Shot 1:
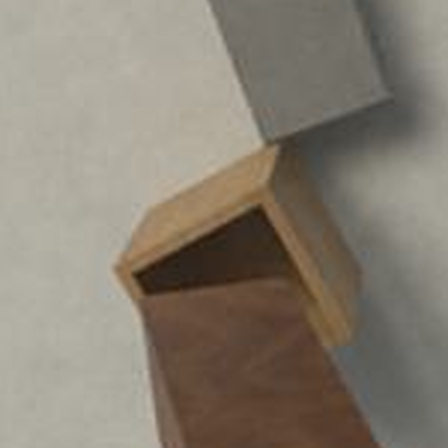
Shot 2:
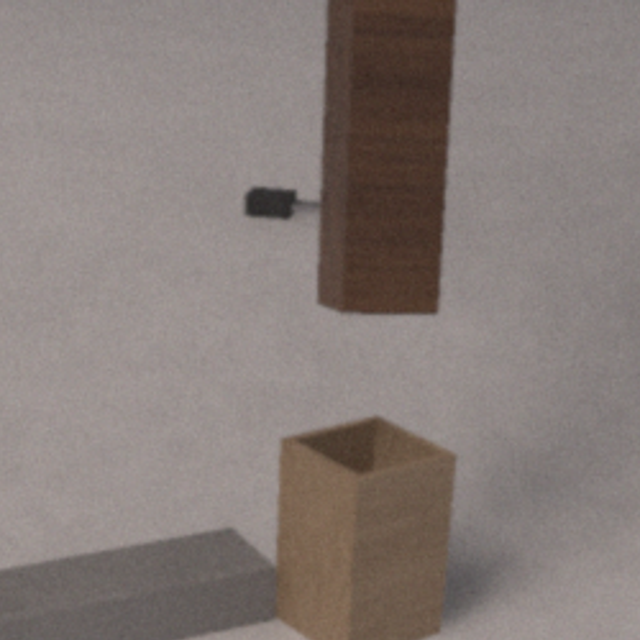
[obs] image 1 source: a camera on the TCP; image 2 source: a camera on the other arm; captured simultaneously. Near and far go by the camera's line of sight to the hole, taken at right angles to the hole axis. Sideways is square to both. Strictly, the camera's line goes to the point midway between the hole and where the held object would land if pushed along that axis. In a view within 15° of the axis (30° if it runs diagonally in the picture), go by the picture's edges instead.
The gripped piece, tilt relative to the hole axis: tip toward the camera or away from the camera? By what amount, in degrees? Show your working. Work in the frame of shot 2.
If it were straight, the gripped piece would be seen about 73° from end-on
It's seen about 85° from end-on
Its rear end leans 85 - 73 = 12° away from the camera, so its tip points toward the camera
Answer: Toward, 12°

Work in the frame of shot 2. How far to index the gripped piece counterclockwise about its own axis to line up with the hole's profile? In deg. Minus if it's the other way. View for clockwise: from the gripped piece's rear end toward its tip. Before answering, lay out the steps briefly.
Across its tip, its midline runs from (331, 309) to (420, 310)
Matched to the hole, that would run from (340, 311) to (411, 308)
So it's rolled about 23° clockwise
Answer: 23

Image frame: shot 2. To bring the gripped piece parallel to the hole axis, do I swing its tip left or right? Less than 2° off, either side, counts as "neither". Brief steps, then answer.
Tip at (376, 309)
30 mm back along its center line: (386, 90)
If it were straight, that would be at (389, 94)
The difference has a component of 3.5 px left
At about 7.2 px/mm, that's 3.5 / 7.2 = 0.5 mm
Its rear end leans asin(0.5 / 30) = 1° that way, so its tip points right
Answer: neither

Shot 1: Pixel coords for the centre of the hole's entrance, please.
(233, 303)

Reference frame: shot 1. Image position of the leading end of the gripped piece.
(220, 356)

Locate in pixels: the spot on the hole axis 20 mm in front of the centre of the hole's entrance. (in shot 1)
(215, 352)

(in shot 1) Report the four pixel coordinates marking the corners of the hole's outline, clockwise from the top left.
(130, 273), (260, 202), (335, 332), (207, 400)

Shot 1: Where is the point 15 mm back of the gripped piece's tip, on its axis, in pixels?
(238, 402)

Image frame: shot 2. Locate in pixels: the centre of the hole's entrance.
(368, 446)

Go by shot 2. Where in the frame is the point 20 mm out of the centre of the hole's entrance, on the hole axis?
(375, 318)

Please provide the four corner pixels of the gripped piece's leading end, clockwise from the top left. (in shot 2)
(319, 304), (406, 305), (435, 314), (343, 314)

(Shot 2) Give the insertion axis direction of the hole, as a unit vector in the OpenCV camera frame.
[-0.04, 0.85, 0.53]

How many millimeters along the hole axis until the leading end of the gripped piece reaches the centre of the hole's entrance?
21.1 mm

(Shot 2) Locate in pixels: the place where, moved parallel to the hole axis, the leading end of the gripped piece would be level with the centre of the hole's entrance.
(368, 445)

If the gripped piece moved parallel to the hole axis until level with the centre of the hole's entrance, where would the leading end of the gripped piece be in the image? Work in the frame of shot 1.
(238, 303)

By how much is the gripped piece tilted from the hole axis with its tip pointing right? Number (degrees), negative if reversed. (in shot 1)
-12
